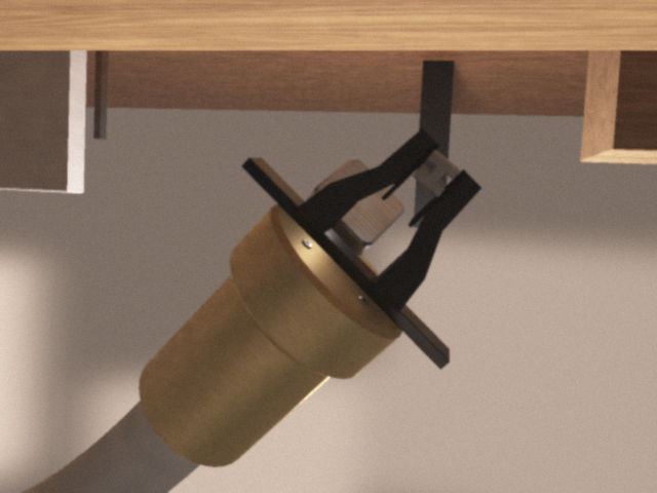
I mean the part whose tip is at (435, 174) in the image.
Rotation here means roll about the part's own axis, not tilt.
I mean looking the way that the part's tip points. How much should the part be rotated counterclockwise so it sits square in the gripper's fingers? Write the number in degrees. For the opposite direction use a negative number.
+5
